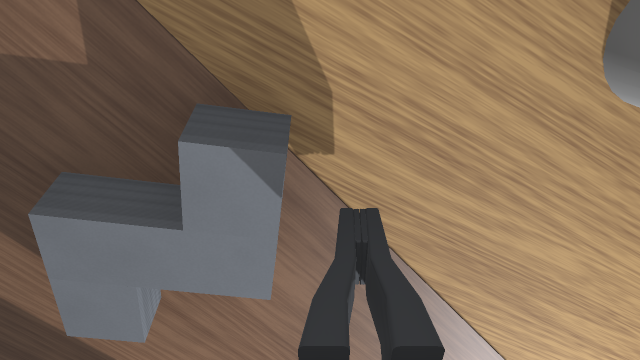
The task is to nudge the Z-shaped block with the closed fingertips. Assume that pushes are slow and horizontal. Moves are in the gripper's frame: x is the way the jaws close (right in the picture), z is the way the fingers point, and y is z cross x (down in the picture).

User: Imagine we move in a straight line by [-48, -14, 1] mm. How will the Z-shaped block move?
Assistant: It slides, and turns counterclockwise by about 15° (seen from above).

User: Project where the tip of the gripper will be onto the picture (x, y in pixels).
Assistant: [211, 199]

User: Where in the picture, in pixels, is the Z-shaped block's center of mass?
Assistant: [167, 236]

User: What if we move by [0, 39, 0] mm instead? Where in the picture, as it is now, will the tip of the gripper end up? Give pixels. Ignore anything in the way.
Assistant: [354, 300]

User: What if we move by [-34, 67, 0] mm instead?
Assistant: [272, 340]

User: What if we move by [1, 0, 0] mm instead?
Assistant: [360, 230]
